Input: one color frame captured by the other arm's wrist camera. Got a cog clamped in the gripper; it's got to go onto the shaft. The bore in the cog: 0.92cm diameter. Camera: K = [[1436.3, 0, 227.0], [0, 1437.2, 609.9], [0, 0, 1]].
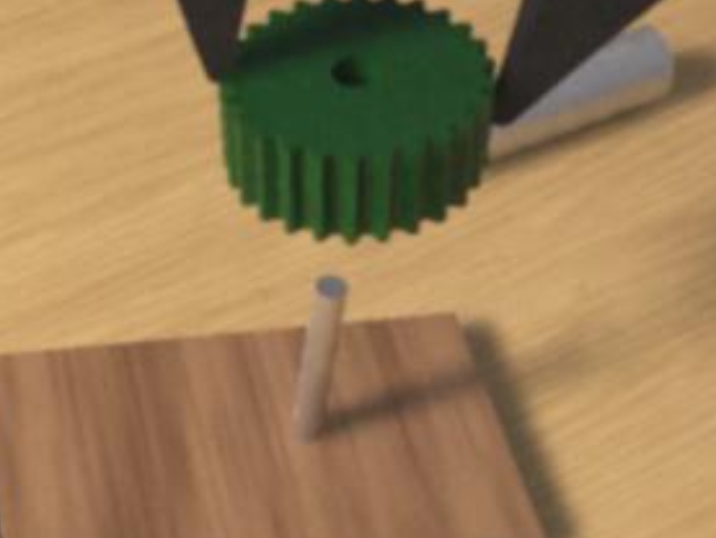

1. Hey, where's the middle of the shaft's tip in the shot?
[331, 286]

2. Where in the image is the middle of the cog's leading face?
[354, 155]

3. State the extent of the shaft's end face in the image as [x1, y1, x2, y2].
[314, 275, 348, 298]

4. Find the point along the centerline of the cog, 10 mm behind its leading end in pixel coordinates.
[355, 110]

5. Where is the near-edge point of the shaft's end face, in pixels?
[329, 298]

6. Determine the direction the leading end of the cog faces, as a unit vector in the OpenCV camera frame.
[0.06, 0.56, 0.82]

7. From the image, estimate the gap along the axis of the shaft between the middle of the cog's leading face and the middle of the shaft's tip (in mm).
33 mm

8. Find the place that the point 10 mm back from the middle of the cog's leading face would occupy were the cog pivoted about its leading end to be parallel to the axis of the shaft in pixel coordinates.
[362, 110]

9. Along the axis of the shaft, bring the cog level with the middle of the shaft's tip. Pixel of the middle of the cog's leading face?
[331, 286]

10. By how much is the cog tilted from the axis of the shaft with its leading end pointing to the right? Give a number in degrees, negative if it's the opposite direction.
7.1

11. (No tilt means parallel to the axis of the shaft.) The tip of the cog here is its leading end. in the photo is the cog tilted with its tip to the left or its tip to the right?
right

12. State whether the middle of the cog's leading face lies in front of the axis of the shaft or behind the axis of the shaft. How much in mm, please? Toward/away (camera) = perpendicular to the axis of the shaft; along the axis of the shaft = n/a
0 mm
